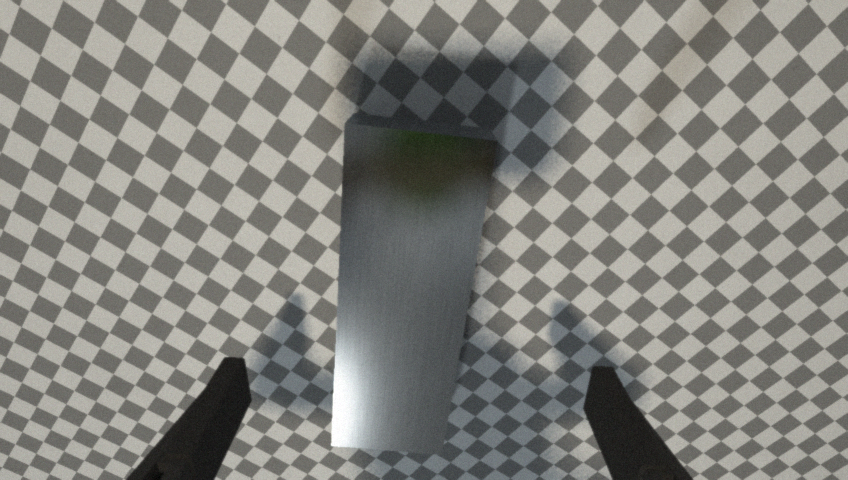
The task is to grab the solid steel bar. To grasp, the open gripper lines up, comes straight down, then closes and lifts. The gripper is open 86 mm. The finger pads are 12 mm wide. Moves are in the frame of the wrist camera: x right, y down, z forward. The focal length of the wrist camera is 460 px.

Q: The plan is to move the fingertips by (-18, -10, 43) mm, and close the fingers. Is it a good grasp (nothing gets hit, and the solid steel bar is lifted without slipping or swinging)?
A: Yes.
